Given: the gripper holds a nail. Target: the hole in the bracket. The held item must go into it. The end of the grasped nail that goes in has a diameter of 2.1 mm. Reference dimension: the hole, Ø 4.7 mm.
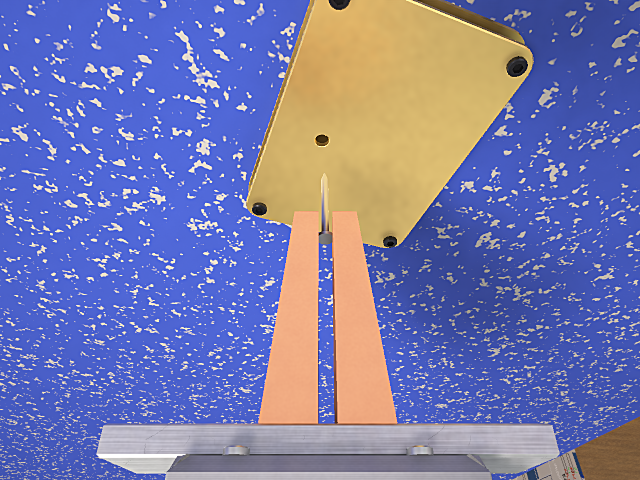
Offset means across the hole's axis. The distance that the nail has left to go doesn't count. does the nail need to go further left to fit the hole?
yes
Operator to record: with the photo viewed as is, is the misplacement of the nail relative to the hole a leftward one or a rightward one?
Rightward
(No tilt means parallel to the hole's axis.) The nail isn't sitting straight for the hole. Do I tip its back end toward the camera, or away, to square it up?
Toward
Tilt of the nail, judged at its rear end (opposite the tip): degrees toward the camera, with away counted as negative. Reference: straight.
-1.7°
